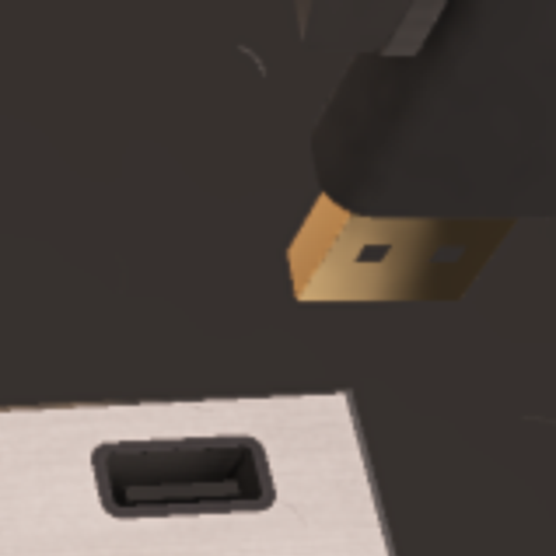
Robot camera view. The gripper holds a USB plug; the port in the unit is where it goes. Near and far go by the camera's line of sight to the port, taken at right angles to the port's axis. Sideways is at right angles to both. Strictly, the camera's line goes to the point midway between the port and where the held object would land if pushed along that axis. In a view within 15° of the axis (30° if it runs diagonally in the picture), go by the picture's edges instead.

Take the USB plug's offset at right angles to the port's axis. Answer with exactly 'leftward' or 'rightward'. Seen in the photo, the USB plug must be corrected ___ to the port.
leftward
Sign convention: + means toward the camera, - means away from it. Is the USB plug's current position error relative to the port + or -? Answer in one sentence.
The error is -.
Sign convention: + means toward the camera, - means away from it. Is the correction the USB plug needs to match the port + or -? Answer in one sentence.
The correction is +.
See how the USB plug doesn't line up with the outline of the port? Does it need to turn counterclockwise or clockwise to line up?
counterclockwise
